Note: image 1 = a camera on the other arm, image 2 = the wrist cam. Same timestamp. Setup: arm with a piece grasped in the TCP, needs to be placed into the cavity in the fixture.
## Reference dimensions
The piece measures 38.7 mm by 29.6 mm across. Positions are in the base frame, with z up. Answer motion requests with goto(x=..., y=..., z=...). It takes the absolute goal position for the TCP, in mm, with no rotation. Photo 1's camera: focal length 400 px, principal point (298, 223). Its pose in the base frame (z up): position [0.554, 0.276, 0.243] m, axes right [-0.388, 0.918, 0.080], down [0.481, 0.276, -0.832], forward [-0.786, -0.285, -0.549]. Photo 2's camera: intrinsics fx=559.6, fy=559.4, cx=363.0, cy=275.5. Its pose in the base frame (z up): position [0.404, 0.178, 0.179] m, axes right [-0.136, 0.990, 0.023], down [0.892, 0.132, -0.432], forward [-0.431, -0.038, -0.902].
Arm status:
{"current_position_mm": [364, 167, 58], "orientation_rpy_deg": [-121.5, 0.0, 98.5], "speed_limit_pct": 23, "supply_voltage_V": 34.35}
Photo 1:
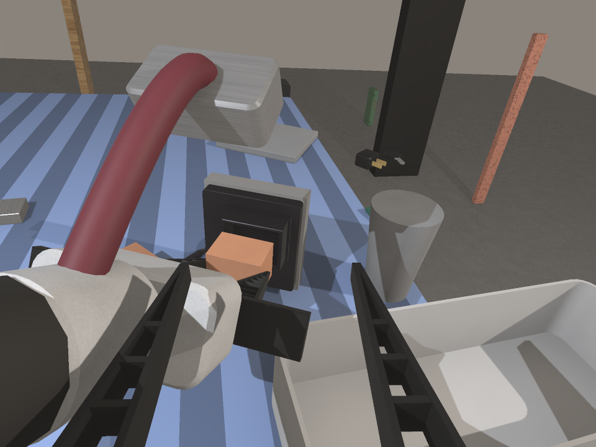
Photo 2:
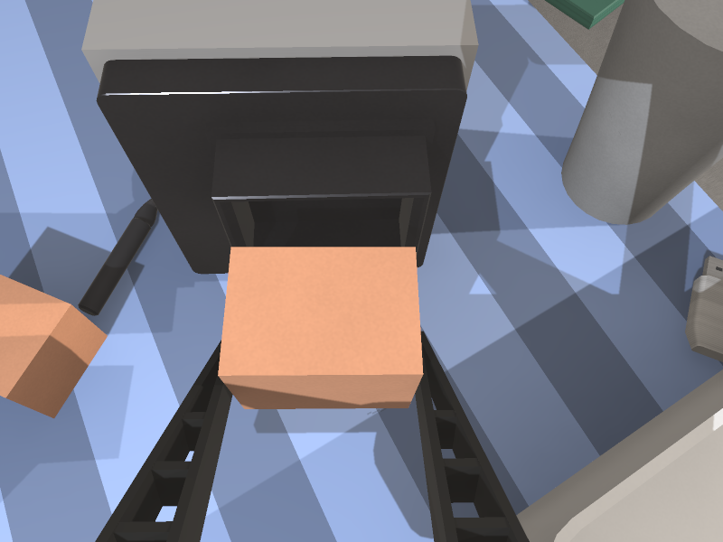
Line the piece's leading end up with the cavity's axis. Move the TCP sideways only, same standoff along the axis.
goto(x=364, y=167, z=58)
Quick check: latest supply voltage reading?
34.35 V
